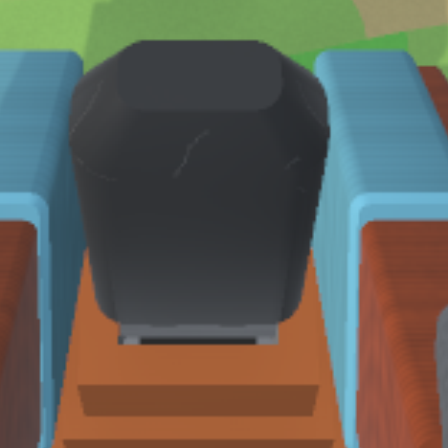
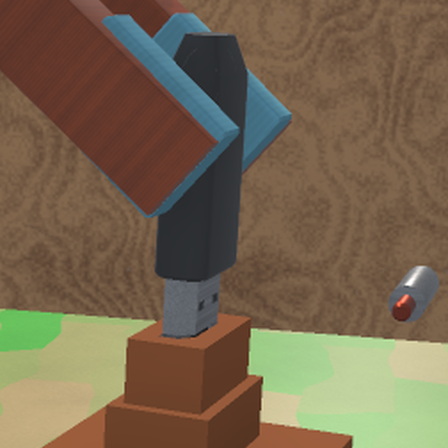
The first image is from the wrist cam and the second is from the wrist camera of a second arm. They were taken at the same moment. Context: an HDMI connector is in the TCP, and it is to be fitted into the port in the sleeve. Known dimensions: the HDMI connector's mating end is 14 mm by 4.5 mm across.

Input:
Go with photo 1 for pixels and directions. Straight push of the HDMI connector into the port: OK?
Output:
Yes. It's lined up and straight, so slide it straight in.
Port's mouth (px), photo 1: (198, 315)
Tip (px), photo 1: (198, 313)
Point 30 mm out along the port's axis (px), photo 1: (198, 177)
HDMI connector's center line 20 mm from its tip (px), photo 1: (198, 227)
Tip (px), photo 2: (192, 326)
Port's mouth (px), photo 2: (191, 327)
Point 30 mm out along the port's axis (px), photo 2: (203, 135)
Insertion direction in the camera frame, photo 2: [-0.08, 0.99, 0.15]
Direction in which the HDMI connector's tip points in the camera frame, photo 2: [-0.08, 0.98, 0.15]
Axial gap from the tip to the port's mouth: 0.2 mm
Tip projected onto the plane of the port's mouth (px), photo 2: (192, 327)
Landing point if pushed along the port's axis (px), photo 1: (198, 313)
